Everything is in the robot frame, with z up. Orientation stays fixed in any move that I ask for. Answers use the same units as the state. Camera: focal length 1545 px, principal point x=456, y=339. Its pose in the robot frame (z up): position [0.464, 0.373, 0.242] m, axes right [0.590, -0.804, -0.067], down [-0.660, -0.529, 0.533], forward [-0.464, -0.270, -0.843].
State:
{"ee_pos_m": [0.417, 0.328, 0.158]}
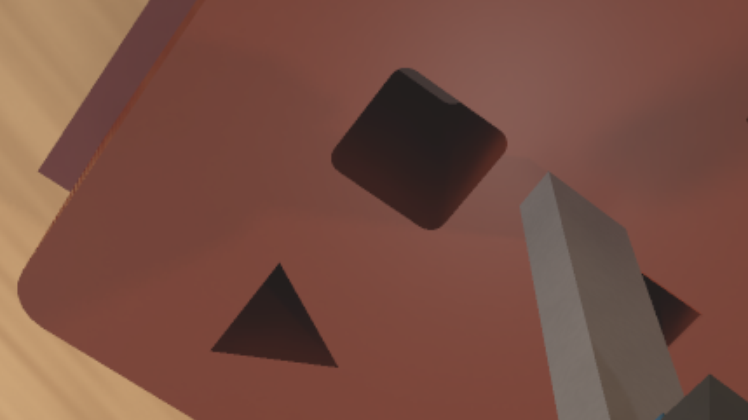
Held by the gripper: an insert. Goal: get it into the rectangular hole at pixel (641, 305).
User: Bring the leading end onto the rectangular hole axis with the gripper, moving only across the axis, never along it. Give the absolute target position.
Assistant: [0.412, 0.314, 0.158]

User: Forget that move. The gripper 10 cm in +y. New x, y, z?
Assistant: [0.417, 0.428, 0.158]
